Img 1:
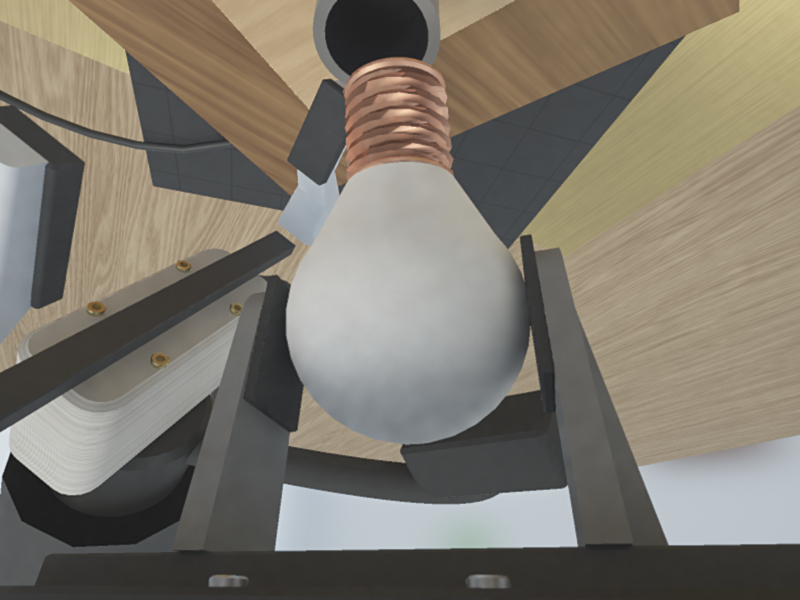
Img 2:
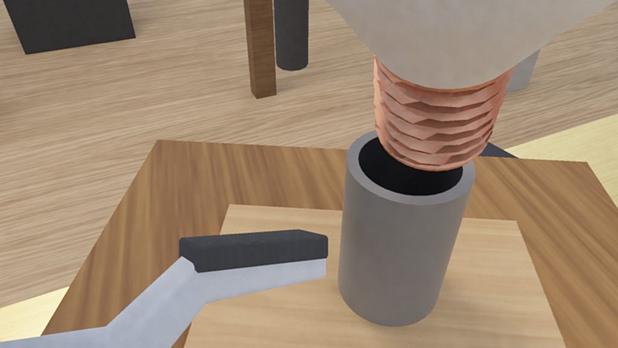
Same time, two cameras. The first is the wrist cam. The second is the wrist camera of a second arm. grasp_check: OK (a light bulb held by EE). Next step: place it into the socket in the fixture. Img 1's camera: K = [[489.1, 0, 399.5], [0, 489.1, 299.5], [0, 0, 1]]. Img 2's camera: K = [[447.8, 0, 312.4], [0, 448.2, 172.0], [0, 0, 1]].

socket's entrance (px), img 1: (376, 39)
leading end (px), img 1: (395, 89)
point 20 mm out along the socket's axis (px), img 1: (374, 89)
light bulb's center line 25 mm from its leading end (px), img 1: (400, 183)
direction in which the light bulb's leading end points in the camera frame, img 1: [-0.05, -0.98, 0.18]
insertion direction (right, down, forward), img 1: [0.01, -0.87, 0.50]
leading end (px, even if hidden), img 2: (431, 126)
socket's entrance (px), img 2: (409, 161)
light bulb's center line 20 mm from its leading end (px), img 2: (441, 60)
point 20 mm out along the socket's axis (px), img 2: (422, 92)
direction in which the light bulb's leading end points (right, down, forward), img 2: [0.13, 0.54, 0.83]
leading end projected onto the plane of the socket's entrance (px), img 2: (421, 176)
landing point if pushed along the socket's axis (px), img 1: (395, 52)
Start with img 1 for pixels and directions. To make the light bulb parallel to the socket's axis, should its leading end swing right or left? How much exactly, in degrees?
5 deg right
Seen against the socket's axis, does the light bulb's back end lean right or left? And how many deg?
5 deg right
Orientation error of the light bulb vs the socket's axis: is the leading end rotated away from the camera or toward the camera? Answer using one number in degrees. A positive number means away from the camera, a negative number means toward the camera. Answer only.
-19
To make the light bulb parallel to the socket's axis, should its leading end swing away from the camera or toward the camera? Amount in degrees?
19 deg away
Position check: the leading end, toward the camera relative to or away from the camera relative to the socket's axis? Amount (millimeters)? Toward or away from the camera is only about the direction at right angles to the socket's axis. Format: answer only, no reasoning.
3.5 mm away
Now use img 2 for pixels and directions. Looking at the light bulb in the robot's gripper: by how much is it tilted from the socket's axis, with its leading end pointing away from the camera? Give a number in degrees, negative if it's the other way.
19
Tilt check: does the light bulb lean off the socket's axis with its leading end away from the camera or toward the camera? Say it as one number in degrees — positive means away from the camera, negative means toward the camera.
19
